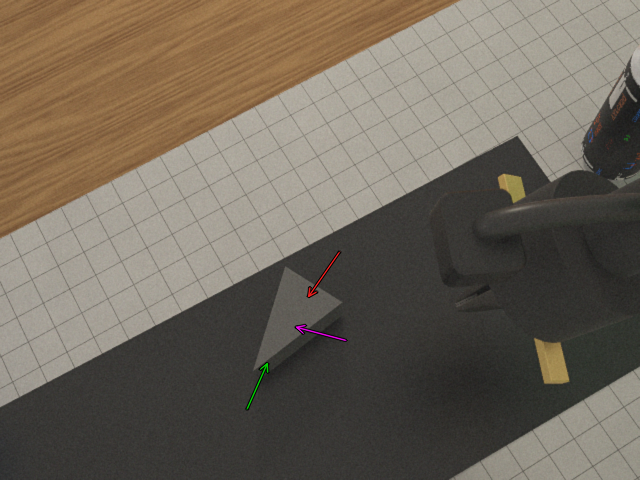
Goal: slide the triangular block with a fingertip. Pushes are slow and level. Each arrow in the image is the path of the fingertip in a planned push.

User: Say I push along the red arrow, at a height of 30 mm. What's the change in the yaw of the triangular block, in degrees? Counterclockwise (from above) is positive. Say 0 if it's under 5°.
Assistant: 0
